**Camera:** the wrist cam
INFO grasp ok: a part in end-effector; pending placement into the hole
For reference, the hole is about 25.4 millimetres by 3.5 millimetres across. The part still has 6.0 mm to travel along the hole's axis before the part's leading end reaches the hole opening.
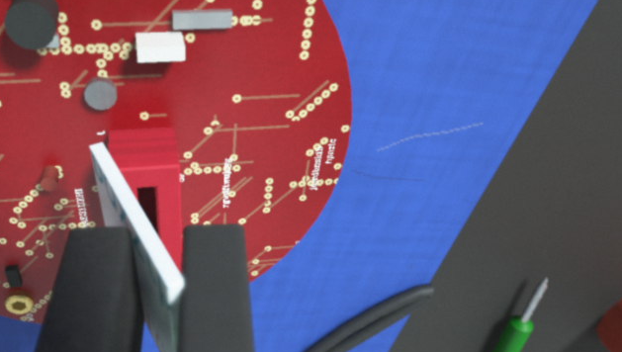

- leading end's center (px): [106, 200]
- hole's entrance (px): [149, 238]
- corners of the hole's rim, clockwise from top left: [136, 189], [155, 187], [161, 280], [144, 282]
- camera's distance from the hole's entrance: 10.9 cm
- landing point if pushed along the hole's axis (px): [106, 179]
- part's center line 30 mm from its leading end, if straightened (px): [103, 342]
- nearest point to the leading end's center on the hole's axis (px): [151, 259]
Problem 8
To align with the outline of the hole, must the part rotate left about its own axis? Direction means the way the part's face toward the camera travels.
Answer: no
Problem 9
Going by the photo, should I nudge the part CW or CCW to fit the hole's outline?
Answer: Nudge it 2.2° CW.
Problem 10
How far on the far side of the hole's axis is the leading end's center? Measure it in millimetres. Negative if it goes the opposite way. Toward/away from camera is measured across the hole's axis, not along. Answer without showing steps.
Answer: -15.0
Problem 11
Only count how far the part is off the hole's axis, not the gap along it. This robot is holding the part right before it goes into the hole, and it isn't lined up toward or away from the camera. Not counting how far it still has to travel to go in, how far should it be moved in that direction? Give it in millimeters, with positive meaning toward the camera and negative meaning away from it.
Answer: -15.0 mm
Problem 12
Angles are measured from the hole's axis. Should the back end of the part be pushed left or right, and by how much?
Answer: Left, 18.3°
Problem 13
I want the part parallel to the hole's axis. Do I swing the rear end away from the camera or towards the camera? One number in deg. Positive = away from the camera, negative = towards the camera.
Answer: -1.0
